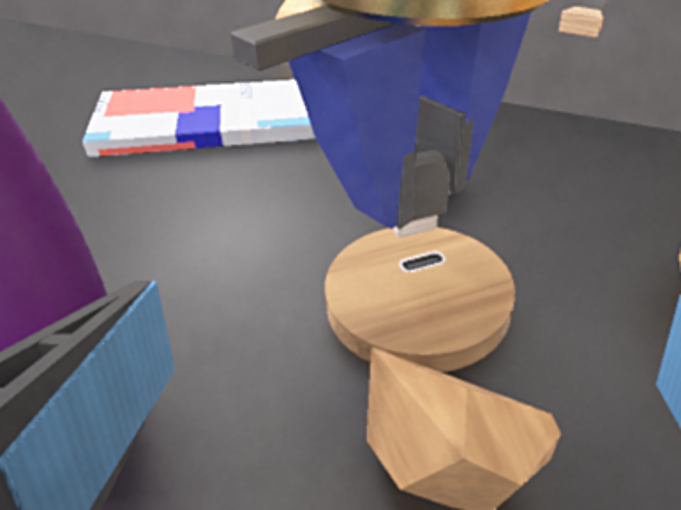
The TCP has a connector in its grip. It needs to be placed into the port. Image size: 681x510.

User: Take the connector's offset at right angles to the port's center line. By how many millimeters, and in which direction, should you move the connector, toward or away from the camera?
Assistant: 2 mm toward the camera

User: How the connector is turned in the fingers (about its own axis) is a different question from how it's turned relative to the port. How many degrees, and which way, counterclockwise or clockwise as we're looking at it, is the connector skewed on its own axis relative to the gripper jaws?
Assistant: 23.4 degrees clockwise

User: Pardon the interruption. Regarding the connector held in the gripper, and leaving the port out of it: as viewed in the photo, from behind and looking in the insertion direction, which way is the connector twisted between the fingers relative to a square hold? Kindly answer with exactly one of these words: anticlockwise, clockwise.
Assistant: clockwise

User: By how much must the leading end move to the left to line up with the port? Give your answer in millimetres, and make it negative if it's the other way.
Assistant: -3

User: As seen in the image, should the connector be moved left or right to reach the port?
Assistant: Right

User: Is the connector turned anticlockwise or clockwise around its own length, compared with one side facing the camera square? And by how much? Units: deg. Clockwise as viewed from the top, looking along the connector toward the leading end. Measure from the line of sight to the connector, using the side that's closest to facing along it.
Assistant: 26.7 degrees anticlockwise

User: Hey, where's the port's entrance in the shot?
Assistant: [422, 261]

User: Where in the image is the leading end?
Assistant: [415, 229]

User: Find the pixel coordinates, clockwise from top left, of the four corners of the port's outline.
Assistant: [399, 262], [438, 251], [445, 261], [406, 272]

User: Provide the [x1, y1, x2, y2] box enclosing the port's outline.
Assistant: [399, 251, 445, 272]

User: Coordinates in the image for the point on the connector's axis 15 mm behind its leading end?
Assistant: [417, 192]

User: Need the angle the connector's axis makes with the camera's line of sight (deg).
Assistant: 53.0

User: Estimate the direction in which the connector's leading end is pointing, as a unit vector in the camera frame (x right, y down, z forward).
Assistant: [-0.02, 0.75, 0.66]

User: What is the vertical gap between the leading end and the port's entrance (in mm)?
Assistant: 12

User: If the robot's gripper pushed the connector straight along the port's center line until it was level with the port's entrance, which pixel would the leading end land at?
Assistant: [414, 257]

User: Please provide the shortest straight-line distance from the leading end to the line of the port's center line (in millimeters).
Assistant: 4
